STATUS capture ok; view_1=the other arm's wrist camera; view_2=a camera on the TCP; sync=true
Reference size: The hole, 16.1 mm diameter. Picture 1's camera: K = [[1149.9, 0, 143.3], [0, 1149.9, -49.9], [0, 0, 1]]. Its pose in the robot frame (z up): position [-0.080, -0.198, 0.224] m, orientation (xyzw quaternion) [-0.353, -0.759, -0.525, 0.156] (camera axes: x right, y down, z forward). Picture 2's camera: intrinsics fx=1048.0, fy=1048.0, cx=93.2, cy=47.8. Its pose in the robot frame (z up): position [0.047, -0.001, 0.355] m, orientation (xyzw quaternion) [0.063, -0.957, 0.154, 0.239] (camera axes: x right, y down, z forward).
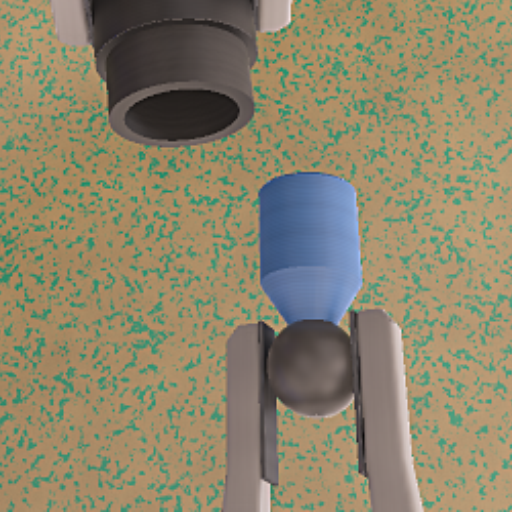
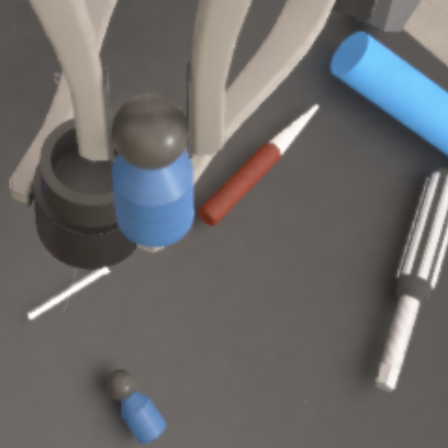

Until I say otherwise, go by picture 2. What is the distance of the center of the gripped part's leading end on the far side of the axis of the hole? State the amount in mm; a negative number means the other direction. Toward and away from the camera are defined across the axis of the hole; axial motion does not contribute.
-15.7

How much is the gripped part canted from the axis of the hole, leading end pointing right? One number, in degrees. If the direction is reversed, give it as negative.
5

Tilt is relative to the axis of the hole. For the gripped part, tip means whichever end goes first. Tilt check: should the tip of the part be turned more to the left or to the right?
left

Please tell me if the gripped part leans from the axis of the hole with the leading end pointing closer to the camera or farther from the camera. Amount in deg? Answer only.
3° closer

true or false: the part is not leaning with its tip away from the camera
true

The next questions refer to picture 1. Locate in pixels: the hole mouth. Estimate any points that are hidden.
(181, 115)

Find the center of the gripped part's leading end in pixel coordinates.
(306, 190)

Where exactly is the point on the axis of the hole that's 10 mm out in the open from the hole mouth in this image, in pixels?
(188, 183)

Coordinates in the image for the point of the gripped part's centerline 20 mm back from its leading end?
(312, 332)

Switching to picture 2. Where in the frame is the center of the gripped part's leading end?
(154, 215)

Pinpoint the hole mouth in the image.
(92, 158)

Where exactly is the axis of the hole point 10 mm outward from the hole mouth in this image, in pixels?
(92, 130)

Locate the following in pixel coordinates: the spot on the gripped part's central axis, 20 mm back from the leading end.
(151, 148)

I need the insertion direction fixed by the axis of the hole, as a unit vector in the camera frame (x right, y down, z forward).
[-0.01, 0.61, 0.79]

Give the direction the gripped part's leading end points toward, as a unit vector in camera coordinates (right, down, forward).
[0.07, 0.66, 0.75]

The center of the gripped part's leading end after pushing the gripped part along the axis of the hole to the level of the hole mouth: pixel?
(152, 236)

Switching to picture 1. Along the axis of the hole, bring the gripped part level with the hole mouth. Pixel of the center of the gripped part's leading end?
(298, 138)

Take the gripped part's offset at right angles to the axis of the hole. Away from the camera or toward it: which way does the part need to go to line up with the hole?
toward
